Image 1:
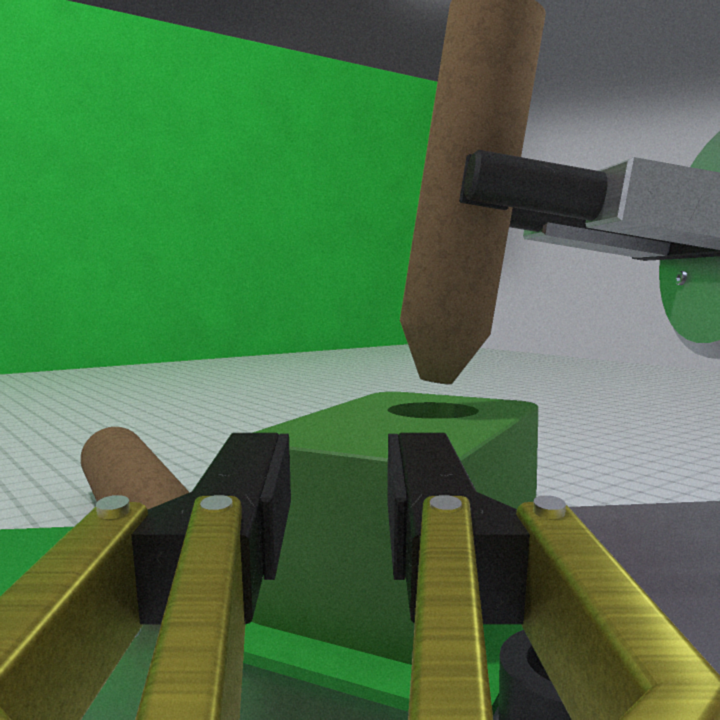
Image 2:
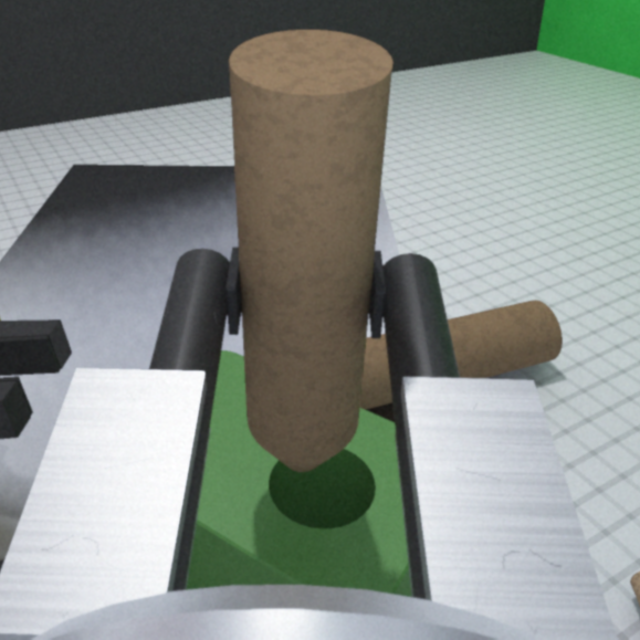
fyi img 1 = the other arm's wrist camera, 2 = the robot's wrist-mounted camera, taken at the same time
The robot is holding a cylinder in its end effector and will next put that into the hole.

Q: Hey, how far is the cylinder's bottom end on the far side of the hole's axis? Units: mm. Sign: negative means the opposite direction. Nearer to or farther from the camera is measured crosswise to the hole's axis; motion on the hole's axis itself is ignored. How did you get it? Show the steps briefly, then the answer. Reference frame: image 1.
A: Image 1: leading end at [436, 381], hole at [432, 409]
Image 2: leading end at [301, 455], hole at [321, 483]
Let g be the gap along the axis, d the offset away from image 1's camera, and s the offset to the right in image 1
s ≈ 1.0 mm
In image 1 it looks 9.2 mm out along the axis: 0.98 g + 0.18 d = 9.2
In image 2 it looks -5.8 mm across the axis (right is positive): 0.99 d - 0.15 s = -5.8
Solving: g = 10.4 mm, d = -5.7 mm
Answer: -5.7
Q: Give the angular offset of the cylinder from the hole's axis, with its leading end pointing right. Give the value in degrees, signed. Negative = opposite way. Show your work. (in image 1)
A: Leading end at [436, 381]
50 mm back along its center line: [461, 225]
If it were straight, that would be at [437, 223]
The difference has a component of 24.6 px right
At about 3.2 px/mm, that's 24.6 / 3.2 = 7.7 mm
Its top leans asin(7.7 / 50) = 9° that way, so its leading end points left
Answer: -9
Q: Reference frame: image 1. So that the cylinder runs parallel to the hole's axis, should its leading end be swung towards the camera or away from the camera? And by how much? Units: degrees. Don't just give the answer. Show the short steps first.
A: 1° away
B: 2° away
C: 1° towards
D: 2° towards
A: If it were straight, the cylinder would be seen about 82° from end-on
It's seen about 84° from end-on
Its top leans 84 - 82 = 2° away from the camera, so its leading end points towards the camera
Answer: B
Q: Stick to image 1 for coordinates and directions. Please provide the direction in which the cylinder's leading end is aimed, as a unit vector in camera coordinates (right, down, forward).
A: [-0.15, 0.98, 0.10]
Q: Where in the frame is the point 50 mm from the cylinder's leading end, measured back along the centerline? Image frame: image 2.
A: [304, 324]
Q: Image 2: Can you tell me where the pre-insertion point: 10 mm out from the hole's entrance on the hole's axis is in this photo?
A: [323, 457]
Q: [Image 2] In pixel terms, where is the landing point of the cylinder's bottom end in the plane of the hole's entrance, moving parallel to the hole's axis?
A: [301, 482]
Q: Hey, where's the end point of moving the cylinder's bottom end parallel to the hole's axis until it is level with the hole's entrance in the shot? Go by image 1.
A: [435, 413]
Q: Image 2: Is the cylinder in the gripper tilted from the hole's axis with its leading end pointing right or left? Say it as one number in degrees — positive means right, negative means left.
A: 0
